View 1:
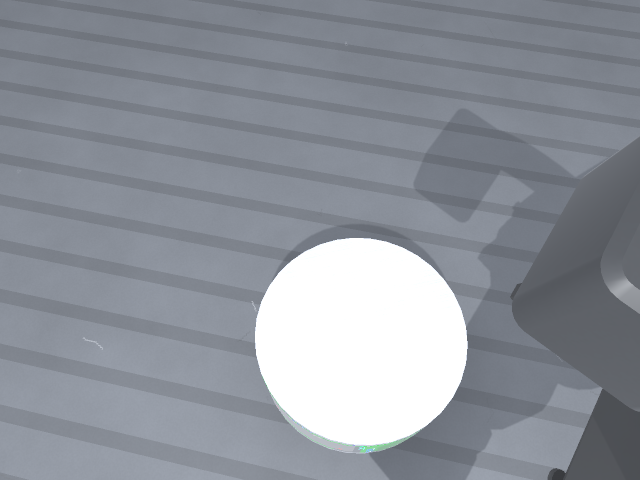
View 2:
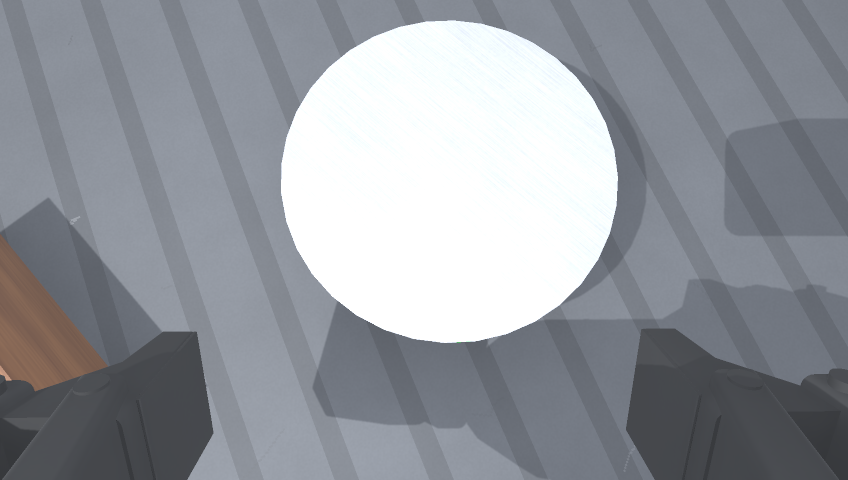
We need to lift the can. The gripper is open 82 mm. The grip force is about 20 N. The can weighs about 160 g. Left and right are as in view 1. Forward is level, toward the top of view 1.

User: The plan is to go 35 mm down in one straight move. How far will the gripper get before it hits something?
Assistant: All the way
